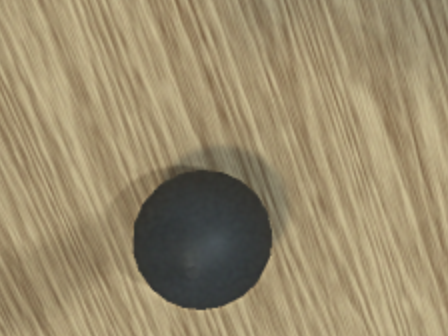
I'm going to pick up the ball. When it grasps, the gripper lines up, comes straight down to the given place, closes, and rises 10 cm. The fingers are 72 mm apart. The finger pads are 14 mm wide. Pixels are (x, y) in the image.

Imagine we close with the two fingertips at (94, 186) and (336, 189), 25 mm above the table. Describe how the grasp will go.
It slips out as the fingers close.
